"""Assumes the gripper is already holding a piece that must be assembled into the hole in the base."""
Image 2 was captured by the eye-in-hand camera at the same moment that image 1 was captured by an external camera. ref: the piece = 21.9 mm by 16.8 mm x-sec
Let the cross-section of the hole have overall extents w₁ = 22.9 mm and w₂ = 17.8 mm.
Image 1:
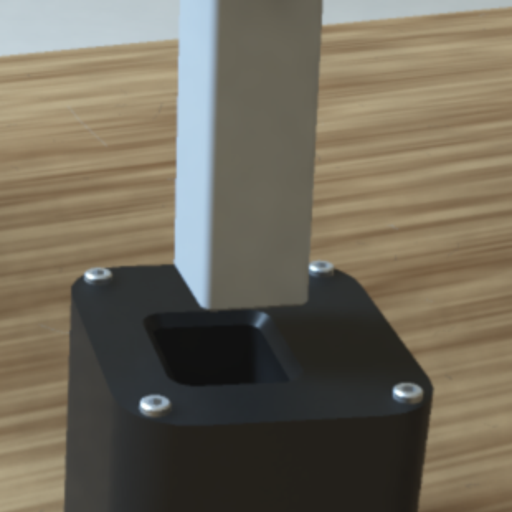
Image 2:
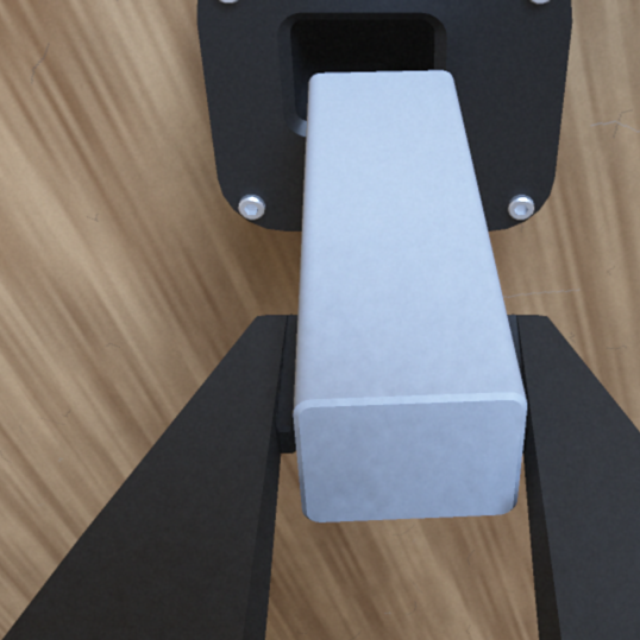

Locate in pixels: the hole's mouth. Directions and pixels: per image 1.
(221, 346)

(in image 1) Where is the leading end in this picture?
(239, 284)

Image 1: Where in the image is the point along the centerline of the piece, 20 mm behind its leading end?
(243, 161)

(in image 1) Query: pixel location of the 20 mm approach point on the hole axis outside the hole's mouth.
(230, 228)

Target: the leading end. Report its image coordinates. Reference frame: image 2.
(381, 121)

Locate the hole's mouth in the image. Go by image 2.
(363, 77)

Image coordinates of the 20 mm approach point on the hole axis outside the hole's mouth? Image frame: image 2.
(358, 137)

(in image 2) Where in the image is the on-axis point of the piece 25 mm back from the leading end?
(388, 204)

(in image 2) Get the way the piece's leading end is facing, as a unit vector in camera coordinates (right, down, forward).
[-0.05, -0.61, 0.79]

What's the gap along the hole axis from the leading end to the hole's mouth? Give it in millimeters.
9.2 mm

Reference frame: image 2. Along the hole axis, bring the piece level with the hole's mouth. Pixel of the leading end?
(382, 94)

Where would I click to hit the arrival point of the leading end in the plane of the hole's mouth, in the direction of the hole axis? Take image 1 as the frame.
(235, 337)

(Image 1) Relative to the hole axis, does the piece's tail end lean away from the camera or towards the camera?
Away

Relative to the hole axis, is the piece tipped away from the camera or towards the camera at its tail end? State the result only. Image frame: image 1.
Away

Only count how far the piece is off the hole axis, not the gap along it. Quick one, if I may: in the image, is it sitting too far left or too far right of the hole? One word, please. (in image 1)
right

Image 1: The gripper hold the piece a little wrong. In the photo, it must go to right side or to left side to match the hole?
Left side

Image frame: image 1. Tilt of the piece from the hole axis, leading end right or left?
Right

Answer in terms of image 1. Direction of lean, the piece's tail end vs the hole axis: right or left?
Left

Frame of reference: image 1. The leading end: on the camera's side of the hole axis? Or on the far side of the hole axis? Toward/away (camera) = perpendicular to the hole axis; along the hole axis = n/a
Far side
